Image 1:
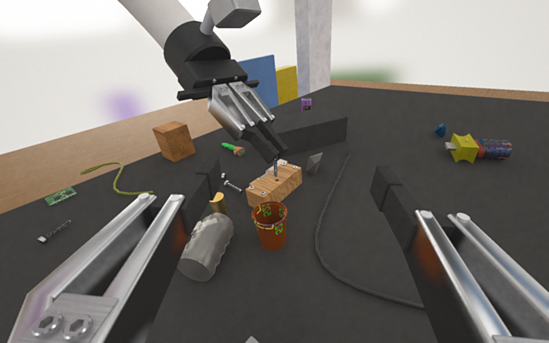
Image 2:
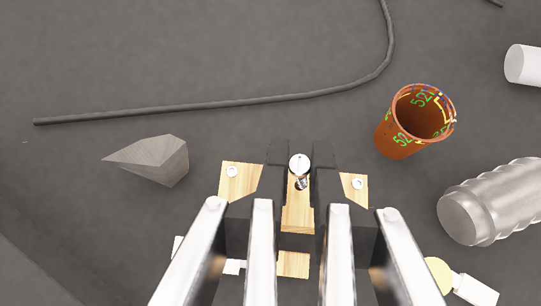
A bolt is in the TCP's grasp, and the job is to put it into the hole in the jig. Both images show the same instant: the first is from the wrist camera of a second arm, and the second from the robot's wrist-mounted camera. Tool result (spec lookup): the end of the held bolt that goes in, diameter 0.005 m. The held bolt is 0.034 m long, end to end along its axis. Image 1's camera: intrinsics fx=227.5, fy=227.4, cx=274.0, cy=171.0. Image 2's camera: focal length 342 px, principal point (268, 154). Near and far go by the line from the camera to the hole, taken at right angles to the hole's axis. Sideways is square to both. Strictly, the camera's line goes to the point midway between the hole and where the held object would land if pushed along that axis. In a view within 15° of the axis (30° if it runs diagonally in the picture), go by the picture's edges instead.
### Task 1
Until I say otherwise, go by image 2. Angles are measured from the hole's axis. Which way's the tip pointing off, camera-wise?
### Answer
Away from the camera.

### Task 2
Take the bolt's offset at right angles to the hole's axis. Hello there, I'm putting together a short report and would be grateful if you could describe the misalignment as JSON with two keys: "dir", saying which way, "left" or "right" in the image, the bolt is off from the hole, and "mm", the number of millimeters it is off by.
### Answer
{"dir": "right", "mm": 1.1}

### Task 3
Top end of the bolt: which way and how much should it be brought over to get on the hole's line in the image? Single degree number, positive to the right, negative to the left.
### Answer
9°
